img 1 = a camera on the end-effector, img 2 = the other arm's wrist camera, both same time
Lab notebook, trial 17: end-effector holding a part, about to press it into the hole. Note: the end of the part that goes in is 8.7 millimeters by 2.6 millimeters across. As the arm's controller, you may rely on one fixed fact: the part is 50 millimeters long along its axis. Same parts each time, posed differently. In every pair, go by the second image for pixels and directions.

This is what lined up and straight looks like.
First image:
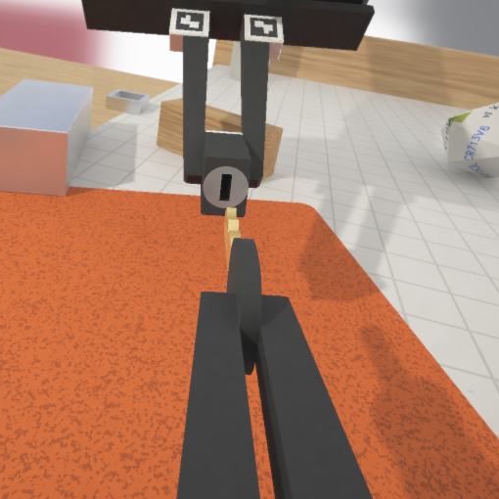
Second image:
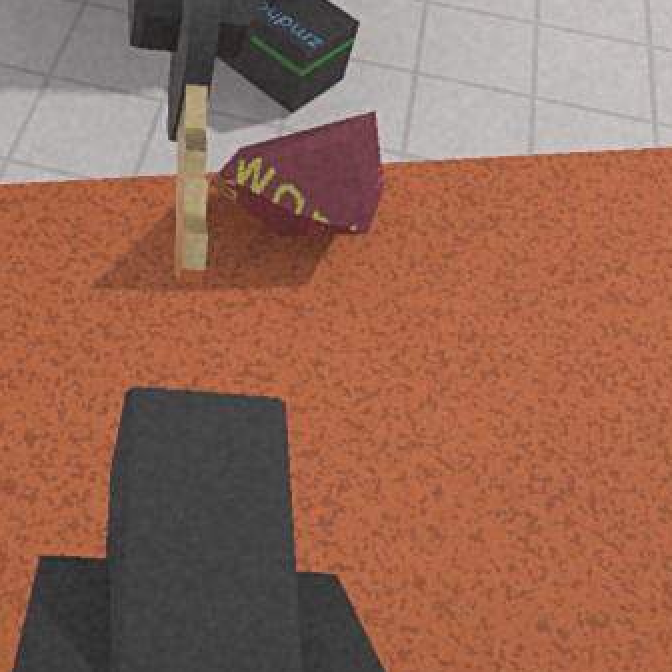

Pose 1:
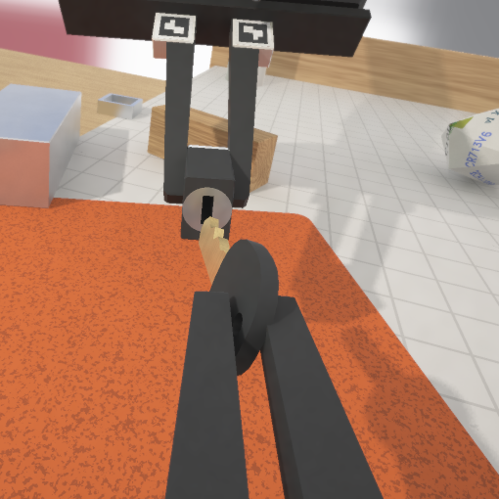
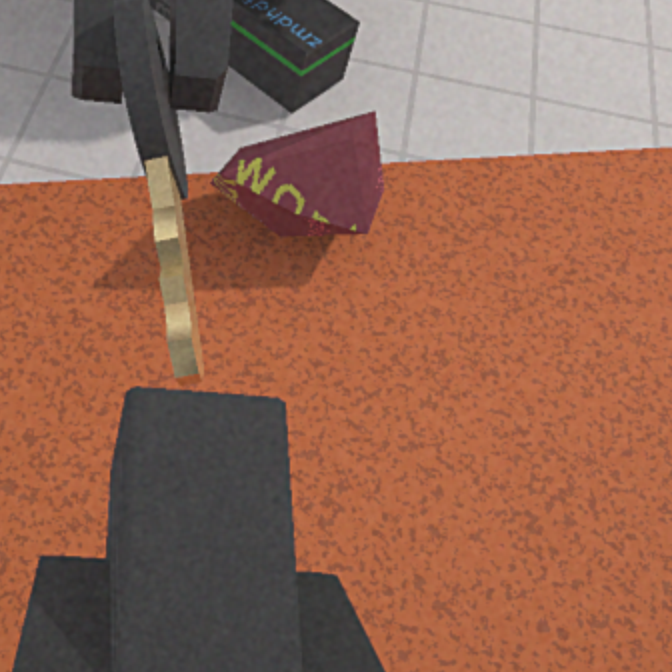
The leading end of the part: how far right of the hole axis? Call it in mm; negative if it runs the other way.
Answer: 0
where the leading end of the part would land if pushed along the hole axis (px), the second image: [188, 442]
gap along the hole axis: 7 mm

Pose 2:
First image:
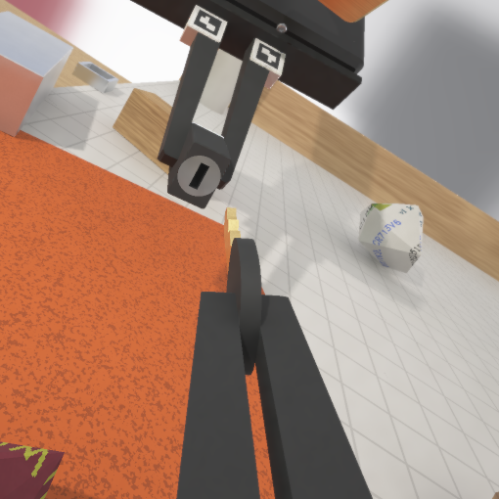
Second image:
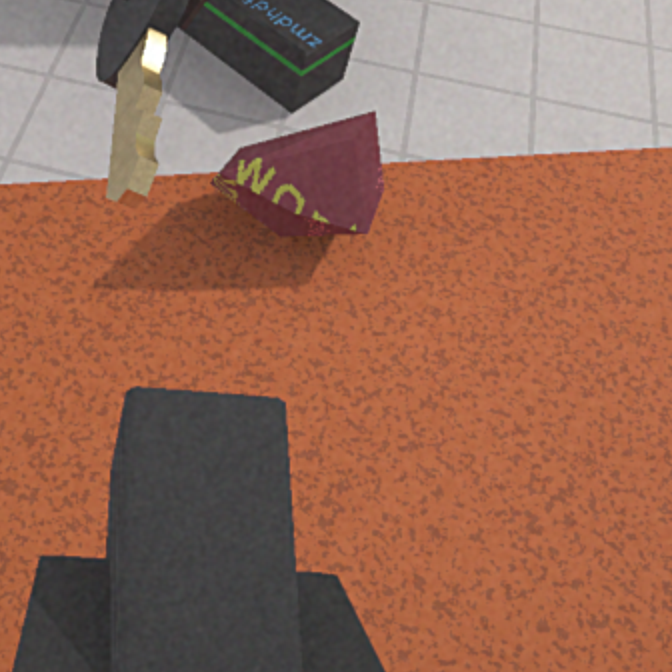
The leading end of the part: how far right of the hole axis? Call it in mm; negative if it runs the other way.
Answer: -7
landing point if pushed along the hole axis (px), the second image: [120, 423]
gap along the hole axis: 28 mm
